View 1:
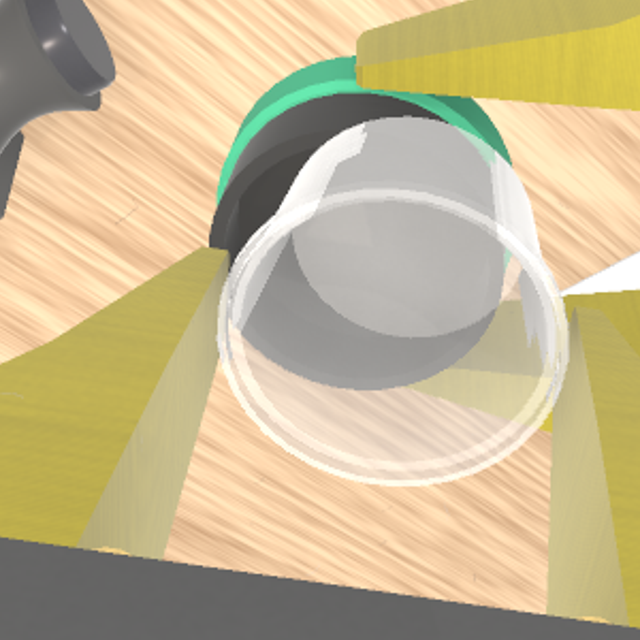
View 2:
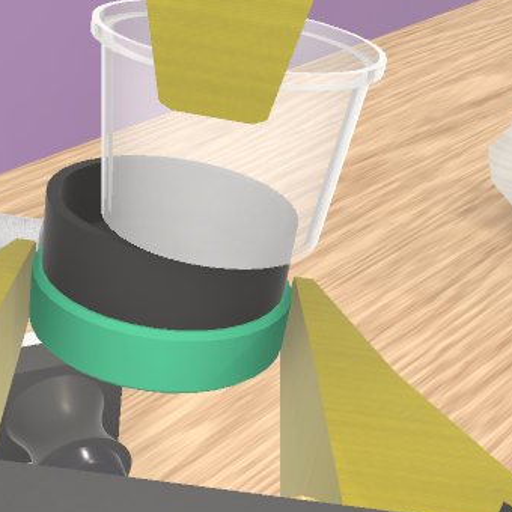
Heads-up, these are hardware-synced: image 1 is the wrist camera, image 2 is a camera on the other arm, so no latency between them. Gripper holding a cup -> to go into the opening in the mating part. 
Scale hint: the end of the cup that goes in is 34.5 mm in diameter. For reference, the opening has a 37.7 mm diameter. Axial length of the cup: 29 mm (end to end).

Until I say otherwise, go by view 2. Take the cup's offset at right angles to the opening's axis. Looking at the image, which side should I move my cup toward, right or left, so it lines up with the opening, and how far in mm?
Left, 6.3 mm
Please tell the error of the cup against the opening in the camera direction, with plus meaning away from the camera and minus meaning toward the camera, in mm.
-7.5 mm
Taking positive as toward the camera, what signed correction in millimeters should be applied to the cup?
-7.5 mm
